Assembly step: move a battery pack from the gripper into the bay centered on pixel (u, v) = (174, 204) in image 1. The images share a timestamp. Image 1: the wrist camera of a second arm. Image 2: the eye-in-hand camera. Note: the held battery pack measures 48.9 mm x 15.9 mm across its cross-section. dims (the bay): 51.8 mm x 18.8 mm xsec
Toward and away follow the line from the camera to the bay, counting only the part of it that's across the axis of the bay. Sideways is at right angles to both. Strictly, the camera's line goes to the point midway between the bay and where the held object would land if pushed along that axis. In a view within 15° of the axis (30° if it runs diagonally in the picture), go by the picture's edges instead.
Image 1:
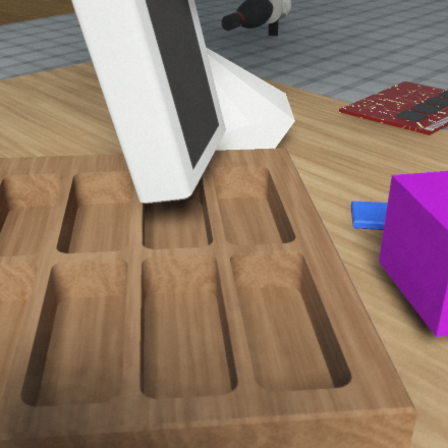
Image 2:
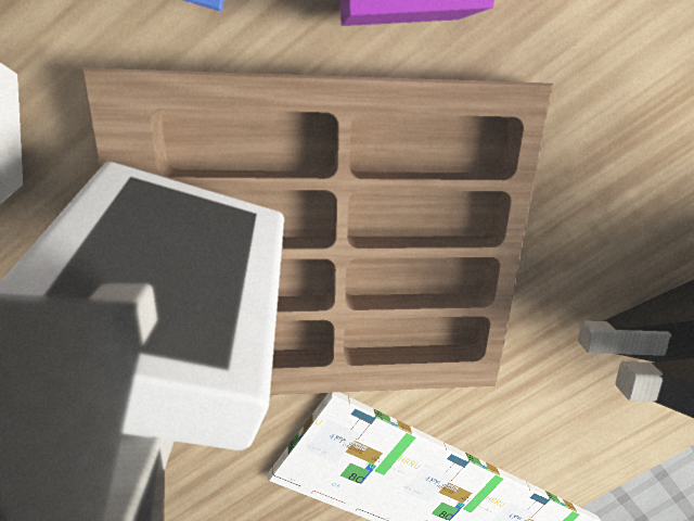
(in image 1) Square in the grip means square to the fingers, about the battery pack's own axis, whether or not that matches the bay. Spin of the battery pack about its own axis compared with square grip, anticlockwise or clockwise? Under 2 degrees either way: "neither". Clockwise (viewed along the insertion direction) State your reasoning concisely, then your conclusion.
Across its leading end, its midline runs from (165, 167) to (208, 161)
Square in the fingers, that would run from (164, 170) to (209, 158)
So it's rolled about 19° clockwise
Final answer: Clockwise
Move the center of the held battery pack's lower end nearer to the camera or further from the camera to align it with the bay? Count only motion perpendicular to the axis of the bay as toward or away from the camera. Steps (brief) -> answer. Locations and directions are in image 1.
Image 1: leading end at (186, 164), bay at (174, 204)
Image 2: leading end at (194, 211), bay at (251, 220)
Let g be the gap along the axis, d the offset away from image 1's camera, and s the offset to the right in image 1
s ≈ 4.0 mm
In image 1 it looks 12.1 mm out along the axis: 0.9 g + 0.44 d - 0.01 s = 12.1
In image 2 it looks -15.8 mm across the axis (right is positive): -0.95 d - 0.3 s = -15.8
Solving: g = 6.0 mm, d = 15.4 mm
Final answer: Nearer
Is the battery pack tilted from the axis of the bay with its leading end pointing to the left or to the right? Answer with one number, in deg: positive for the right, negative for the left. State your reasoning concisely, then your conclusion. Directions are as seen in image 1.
Leading end at (186, 164)
30 mm back along its center line: (159, 69)
If it were straight, that would be at (184, 66)
The difference has a component of 24.8 px to the left
At about 3.51 px/mm, that's 24.8 / 3.51 = 7.1 mm
Its back end leans asin(7.1 / 30) = 14° that way, so its leading end points to the right
Final answer: +14
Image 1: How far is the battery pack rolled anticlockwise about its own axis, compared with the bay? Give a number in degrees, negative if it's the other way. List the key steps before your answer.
Across its leading end, its midline runs from (165, 167) to (208, 161)
Matched to the bay, that would run from (164, 170) to (209, 158)
So it's rolled about 19° clockwise
Final answer: -19
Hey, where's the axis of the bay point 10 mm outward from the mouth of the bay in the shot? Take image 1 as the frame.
(173, 172)
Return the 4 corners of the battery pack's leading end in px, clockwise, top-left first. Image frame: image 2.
(106, 161), (282, 214), (268, 253), (101, 207)
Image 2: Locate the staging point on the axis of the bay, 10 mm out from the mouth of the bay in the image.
(248, 230)
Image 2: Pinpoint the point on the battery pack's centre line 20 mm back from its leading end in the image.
(177, 251)
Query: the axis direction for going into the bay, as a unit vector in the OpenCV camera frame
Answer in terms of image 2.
[-0.10, -0.38, 0.92]
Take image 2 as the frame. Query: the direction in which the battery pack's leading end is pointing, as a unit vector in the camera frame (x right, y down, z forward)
[-0.07, -0.58, 0.81]
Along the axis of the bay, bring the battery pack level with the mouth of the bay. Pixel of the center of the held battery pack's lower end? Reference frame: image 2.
(198, 205)
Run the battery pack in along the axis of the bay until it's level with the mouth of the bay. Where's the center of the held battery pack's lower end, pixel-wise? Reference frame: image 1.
(187, 182)
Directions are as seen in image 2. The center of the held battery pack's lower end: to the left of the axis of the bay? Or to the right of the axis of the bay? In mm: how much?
15.4 mm left
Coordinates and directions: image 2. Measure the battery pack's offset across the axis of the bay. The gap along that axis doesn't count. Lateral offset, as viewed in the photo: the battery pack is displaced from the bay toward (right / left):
Left
